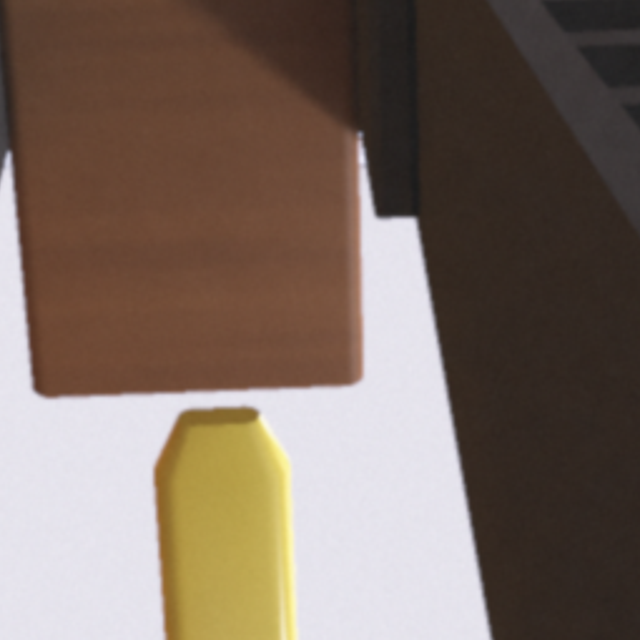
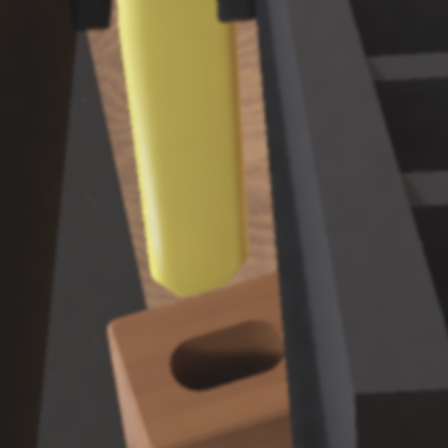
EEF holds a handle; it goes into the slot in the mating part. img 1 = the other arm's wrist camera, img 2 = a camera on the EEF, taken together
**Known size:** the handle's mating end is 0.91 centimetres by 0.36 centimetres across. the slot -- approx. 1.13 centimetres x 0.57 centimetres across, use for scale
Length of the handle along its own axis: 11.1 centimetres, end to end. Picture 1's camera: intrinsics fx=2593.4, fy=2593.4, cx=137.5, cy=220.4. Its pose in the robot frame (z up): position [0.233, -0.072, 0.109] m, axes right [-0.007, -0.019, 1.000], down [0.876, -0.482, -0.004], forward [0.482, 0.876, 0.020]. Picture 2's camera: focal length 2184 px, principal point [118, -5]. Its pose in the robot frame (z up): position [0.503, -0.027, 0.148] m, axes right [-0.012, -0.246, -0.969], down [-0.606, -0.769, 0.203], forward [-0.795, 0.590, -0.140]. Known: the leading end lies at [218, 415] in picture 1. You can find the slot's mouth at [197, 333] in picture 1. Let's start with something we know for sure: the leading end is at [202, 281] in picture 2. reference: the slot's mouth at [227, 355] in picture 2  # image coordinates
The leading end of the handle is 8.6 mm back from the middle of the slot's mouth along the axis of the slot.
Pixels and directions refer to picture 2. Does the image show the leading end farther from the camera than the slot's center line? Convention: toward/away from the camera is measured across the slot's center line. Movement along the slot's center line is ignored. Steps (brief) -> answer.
Picture 2: leading end at [202, 281], slot at [227, 355]
Picture 1: leading end at [218, 415], slot at [197, 333]
Let g be the gap along the axis, d the offset away from picture 2's camera, and s the offset to the right in picture 2
s ≈ -1.8 mm
In picture 2 it looks 6.9 mm out along the axis: 0.45 g + 0.89 d + 0.01 s = 6.9
In picture 1 it looks 5.5 mm out along the axis: 0.85 g - 0.51 d + 0.11 s = 5.5
Solving: g = 8.7 mm, d = 3.4 mm
Answer: Yes
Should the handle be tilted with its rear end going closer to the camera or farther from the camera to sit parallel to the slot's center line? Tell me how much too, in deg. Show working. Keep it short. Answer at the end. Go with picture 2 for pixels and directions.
If it were straight, the handle would be seen about 29° from end-on
It's seen about 29° from end-on
Its rear end leans 29 - 29 = 0°
Answer: 0°
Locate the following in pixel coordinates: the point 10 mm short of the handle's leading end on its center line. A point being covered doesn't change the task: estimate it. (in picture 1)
[225, 540]
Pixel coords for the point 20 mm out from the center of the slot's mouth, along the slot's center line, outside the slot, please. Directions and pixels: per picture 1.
[212, 590]
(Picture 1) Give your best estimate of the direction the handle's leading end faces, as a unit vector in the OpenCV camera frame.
[-0.06, -0.87, -0.48]
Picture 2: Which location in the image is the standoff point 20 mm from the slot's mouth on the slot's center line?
[219, 250]
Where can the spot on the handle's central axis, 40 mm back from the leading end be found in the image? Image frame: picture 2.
[178, 31]
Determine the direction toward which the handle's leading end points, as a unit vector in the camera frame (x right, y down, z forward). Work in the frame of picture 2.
[0.08, 0.59, 0.80]
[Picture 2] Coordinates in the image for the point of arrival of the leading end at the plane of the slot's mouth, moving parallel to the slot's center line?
[206, 325]
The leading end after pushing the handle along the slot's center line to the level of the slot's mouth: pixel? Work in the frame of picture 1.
[212, 302]
